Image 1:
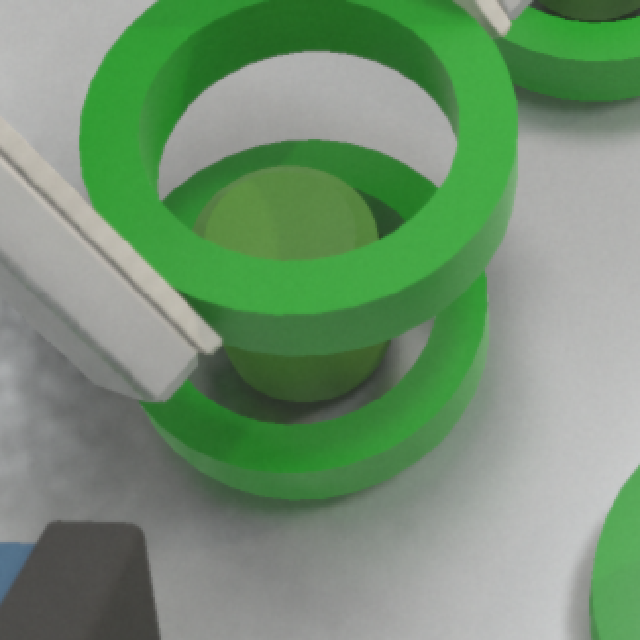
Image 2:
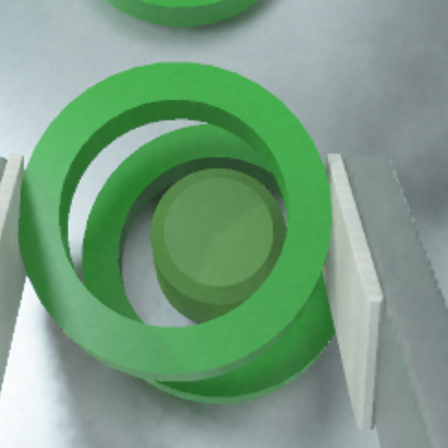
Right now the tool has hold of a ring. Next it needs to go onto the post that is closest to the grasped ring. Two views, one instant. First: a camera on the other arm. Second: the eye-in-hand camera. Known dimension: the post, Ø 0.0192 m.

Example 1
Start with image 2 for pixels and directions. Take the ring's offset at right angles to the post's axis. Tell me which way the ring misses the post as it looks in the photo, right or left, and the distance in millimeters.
Left, 5.7 millimeters
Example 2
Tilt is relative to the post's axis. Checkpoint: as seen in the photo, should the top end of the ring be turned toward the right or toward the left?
right
